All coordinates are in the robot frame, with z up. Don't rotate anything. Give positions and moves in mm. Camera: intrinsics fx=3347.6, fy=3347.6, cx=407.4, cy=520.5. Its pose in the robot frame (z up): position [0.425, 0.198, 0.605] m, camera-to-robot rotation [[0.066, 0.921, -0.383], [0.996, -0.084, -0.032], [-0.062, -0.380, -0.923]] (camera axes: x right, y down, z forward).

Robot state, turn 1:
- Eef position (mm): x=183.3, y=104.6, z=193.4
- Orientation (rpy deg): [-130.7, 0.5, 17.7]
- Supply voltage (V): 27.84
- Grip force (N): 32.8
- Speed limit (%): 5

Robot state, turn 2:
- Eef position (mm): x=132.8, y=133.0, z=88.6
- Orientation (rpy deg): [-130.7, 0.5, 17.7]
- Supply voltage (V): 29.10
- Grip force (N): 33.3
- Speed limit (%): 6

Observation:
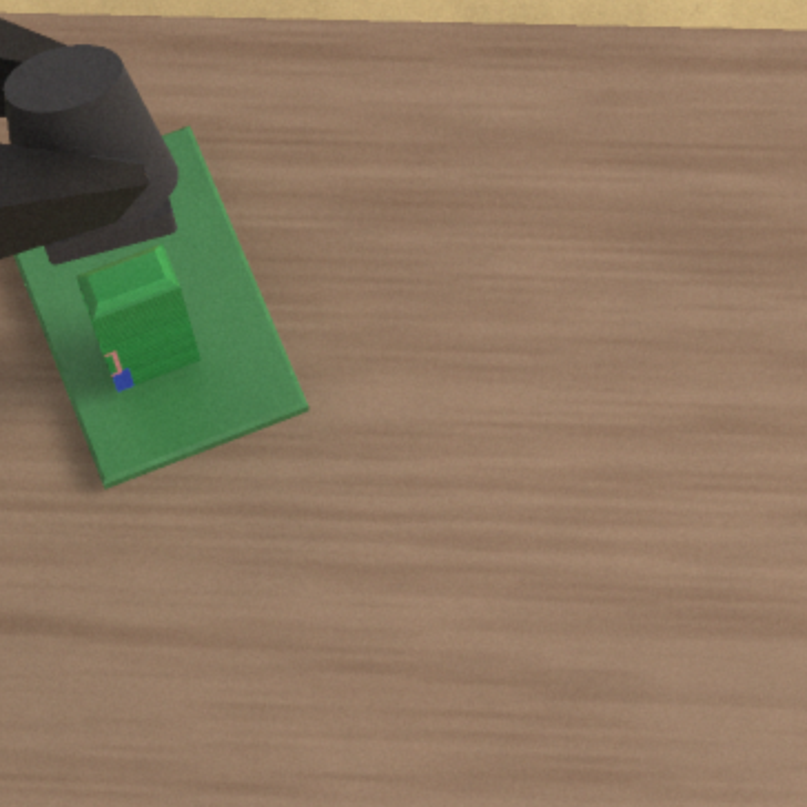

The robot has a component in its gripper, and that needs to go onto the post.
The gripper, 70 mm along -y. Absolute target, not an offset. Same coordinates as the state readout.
x=132.8, y=63.0, z=88.6
